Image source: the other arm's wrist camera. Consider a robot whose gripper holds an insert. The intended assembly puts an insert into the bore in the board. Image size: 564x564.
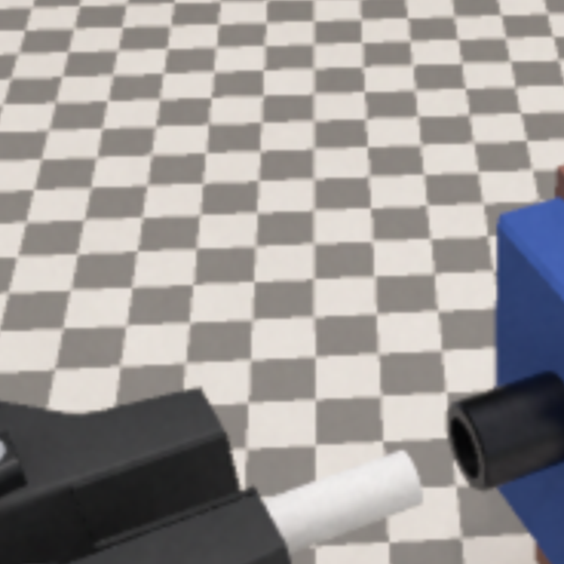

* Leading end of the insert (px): [410, 477]
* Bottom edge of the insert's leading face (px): [420, 504]
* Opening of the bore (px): [464, 448]
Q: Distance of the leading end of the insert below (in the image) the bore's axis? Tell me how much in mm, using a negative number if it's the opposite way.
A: 1
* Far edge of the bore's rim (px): [455, 451]
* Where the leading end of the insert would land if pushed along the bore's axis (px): [465, 458]
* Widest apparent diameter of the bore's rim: 65 px
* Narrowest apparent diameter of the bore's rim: 21 px
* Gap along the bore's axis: 7 mm
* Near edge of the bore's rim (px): [474, 444]
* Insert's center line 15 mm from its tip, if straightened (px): [294, 518]
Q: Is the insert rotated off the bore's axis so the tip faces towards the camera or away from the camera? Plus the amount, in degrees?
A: Towards, 1.5°
